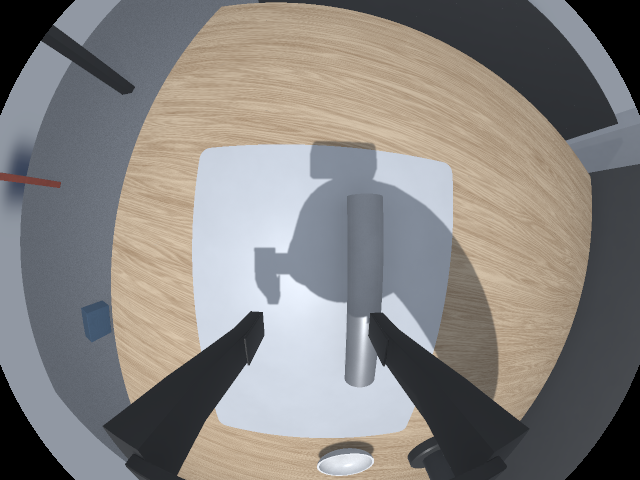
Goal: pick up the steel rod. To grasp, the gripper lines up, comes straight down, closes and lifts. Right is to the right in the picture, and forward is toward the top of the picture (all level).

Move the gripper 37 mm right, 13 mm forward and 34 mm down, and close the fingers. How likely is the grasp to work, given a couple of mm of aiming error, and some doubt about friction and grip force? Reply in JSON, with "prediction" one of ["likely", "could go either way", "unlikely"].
{"prediction": "likely"}

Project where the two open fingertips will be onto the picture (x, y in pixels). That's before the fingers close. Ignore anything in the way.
[315, 294] and [400, 292]

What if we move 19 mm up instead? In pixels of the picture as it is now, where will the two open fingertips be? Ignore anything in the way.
[257, 335] and [375, 336]
